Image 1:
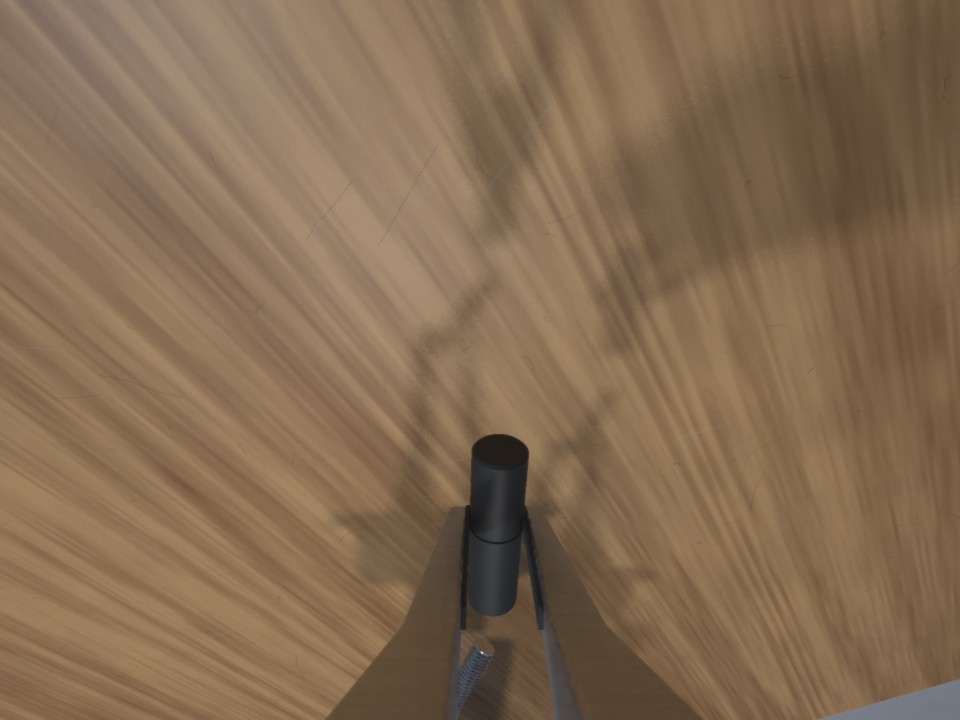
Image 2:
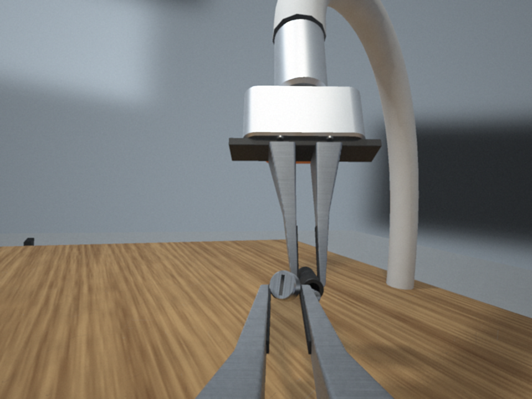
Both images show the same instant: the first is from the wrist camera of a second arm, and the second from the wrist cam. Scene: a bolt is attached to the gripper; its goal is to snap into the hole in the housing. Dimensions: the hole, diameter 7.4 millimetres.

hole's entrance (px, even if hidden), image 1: (492,596)
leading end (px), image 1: (485,646)
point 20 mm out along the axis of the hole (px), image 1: (489,648)
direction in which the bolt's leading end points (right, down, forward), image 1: [0.47, -0.88, -0.13]
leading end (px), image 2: (315,297)
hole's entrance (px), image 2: (312,289)
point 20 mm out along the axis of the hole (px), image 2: (317,299)
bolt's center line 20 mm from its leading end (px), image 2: (299,291)
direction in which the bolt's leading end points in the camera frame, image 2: [0.47, 0.37, 0.80]
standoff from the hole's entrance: 18.3 mm
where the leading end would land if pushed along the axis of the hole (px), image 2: (310,288)
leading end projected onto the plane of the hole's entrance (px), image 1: (487,598)
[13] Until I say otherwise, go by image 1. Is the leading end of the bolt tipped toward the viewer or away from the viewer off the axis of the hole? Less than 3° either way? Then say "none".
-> away
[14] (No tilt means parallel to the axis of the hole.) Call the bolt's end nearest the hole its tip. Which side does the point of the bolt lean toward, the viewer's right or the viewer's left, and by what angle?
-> The viewer's right, 25°
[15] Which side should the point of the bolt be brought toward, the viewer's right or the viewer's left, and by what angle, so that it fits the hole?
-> The viewer's left, 25°
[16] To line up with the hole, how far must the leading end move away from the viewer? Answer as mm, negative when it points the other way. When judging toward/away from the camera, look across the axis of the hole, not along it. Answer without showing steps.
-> 0.6
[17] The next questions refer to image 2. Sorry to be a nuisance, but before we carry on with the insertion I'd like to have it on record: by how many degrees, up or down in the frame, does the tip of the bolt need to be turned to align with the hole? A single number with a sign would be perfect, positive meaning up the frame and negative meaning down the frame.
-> +19°
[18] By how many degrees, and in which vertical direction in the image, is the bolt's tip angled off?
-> 19° down
